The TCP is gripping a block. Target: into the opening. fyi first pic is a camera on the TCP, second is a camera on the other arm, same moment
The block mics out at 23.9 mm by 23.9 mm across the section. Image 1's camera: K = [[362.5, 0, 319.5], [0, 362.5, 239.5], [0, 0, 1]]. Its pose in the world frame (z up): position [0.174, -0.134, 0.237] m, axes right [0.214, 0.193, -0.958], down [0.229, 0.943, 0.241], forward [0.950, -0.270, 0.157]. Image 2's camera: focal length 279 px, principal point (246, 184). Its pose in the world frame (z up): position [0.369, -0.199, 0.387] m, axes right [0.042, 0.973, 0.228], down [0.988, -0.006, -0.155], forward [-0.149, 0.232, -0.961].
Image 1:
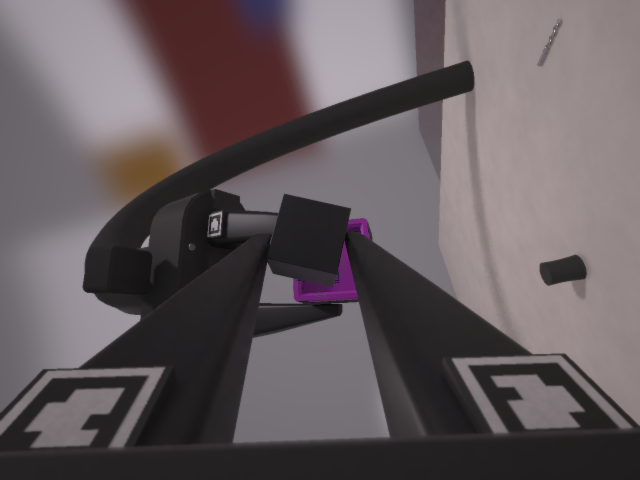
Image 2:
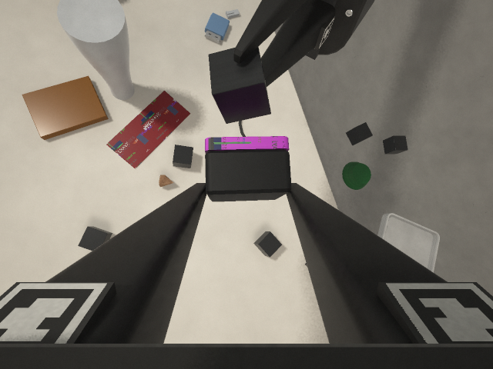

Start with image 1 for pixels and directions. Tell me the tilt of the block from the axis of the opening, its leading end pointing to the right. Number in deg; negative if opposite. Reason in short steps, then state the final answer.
Leading end at (309, 251)
20 mm back along its center line: (309, 236)
If it were straight, that would be at (295, 240)
The difference has a component of 13.4 px to the right
At about 2.79 px/mm, that's 13.4 / 2.79 = 4.8 mm
Its rear end leans asin(4.8 / 20) = 14° that way, so its leading end points to the left
Final answer: -14
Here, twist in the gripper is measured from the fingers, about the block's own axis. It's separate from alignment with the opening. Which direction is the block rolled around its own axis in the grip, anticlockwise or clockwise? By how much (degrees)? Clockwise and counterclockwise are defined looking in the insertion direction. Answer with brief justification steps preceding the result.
Across its leading end, its midline runs from (280, 245) to (338, 258)
Square in the fingers, that would run from (279, 252) to (339, 251)
So it's rolled about 14° clockwise
Final answer: Clockwise, 14°
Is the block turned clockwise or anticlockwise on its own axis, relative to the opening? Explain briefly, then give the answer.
Across its leading end, its midline runs from (280, 245) to (338, 258)
Matched to the opening, that would run from (279, 252) to (339, 251)
So it's rolled about 15° clockwise
Final answer: Clockwise
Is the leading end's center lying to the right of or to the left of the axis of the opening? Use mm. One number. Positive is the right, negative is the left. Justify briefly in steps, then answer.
Leading end at (309, 251), opening at (330, 259)
Gap along the axis ≈ 19.8 mm
Pushed straight in, it lands at (320, 260)
Its miss has a component of 10.4 px to the left
Scale that way ≈ 2.18 px/mm
Offset = 10.4 / 2.18 = 4.8 mm
Final answer: -4.8
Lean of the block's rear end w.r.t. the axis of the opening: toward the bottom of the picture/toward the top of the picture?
Up
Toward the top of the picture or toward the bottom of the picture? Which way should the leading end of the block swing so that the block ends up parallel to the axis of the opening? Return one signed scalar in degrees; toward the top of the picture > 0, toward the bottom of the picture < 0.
4
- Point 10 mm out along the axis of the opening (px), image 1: (326, 255)
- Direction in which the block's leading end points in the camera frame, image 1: [-0.03, 0.30, 0.95]
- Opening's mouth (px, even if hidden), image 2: (244, 148)
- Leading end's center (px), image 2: (243, 105)
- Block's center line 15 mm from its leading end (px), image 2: (240, 80)
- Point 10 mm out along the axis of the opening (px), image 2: (243, 128)
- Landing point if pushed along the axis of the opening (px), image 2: (245, 145)
